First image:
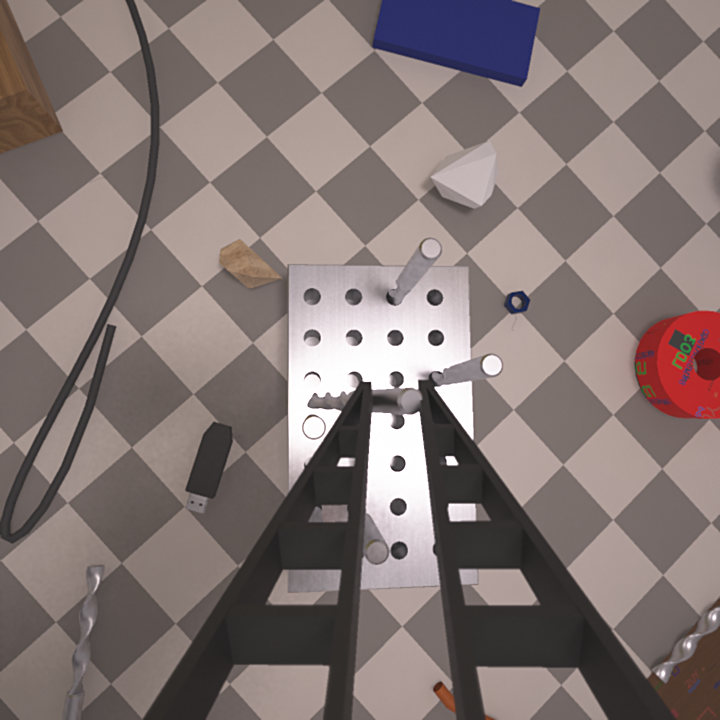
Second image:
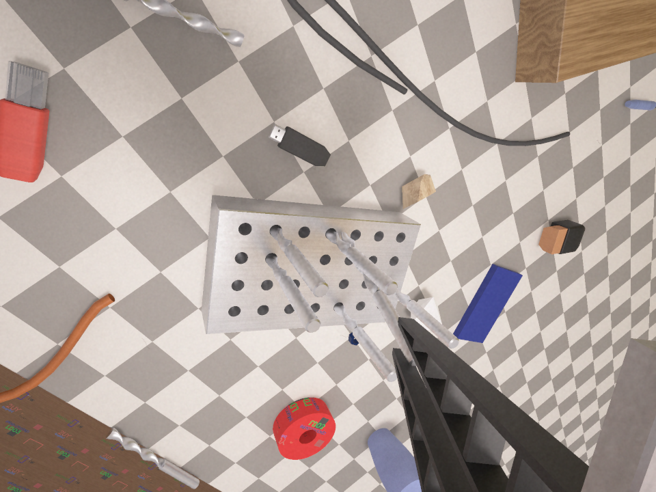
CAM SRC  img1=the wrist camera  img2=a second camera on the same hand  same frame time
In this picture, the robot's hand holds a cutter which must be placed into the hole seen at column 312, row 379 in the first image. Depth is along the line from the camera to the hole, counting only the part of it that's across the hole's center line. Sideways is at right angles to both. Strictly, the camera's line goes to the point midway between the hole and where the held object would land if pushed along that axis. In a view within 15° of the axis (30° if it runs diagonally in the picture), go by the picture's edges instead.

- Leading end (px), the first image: (312, 400)
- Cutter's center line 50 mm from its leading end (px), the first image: (356, 400)
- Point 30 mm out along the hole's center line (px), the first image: (312, 374)
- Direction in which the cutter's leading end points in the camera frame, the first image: [-0.35, 0.07, 0.93]
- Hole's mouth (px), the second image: (355, 235)
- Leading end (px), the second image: (344, 235)
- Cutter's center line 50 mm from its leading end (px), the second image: (379, 296)
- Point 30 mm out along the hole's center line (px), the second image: (381, 255)
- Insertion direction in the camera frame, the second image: [-0.38, -0.39, 0.84]
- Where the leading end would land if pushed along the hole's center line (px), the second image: (343, 234)
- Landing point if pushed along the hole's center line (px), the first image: (312, 400)
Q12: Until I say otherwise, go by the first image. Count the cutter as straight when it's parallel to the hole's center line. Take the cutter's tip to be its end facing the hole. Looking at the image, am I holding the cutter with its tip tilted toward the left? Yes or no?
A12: Yes
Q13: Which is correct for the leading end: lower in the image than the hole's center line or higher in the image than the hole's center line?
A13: Lower
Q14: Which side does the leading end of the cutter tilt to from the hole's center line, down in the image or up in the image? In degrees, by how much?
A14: Up, 1°
